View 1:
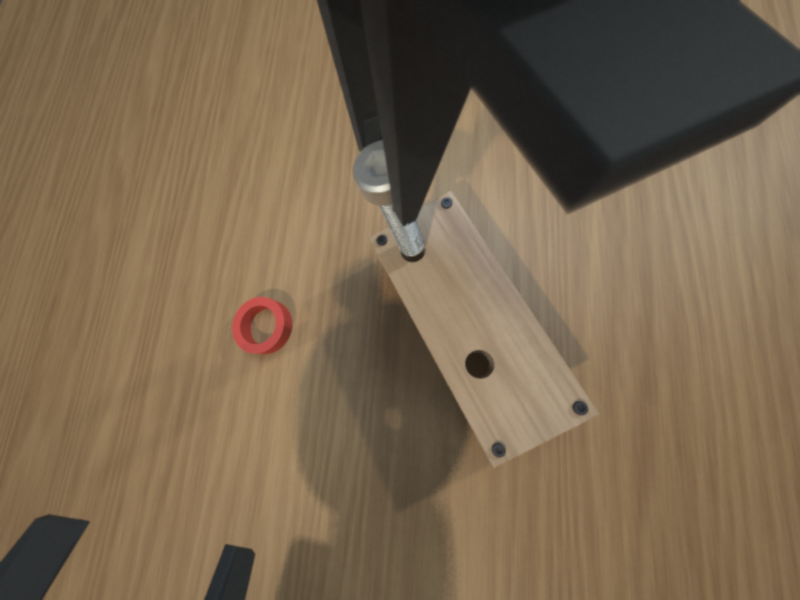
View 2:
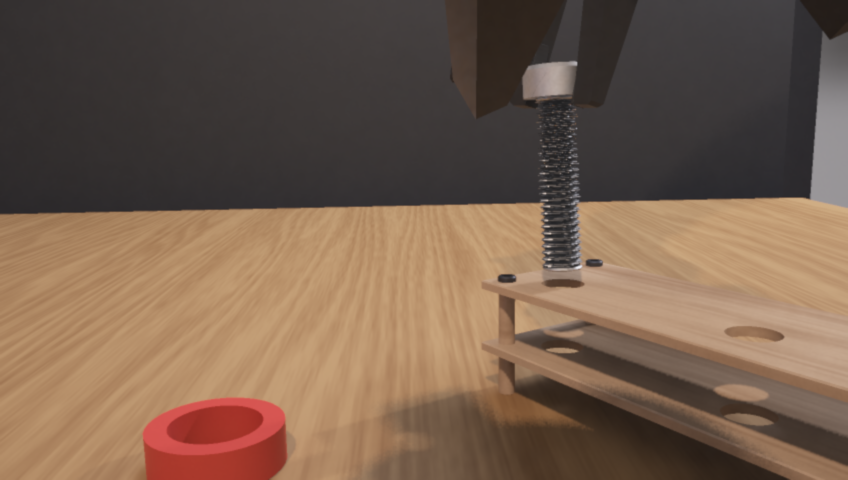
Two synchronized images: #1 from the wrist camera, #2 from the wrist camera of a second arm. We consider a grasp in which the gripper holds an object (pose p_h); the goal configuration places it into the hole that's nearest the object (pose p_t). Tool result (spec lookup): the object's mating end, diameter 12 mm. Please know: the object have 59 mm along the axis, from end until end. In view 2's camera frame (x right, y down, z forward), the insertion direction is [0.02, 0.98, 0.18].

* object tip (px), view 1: (411, 245)
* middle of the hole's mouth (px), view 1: (413, 250)
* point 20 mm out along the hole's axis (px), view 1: (407, 233)
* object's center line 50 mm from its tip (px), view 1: (386, 181)
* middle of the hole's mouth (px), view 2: (563, 283)
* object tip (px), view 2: (562, 268)
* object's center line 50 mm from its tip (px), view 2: (555, 97)
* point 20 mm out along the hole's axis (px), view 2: (564, 216)
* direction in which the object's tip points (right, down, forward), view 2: [0.06, 0.99, 0.12]
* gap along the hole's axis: 4.3 mm
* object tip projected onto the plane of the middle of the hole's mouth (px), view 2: (562, 282)
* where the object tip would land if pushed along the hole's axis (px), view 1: (412, 248)

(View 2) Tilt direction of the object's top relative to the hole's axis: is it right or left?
left

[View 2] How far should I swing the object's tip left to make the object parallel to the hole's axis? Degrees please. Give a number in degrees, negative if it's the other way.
3

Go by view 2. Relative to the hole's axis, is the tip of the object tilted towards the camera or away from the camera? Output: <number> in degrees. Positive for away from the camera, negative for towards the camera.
-3

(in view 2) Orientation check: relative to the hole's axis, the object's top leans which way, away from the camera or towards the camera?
away

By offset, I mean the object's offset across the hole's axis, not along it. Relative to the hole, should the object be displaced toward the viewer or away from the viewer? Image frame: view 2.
Toward the viewer

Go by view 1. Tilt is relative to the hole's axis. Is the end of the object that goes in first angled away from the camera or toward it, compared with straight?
toward

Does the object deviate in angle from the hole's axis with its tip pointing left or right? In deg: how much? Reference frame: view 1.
right, 1°
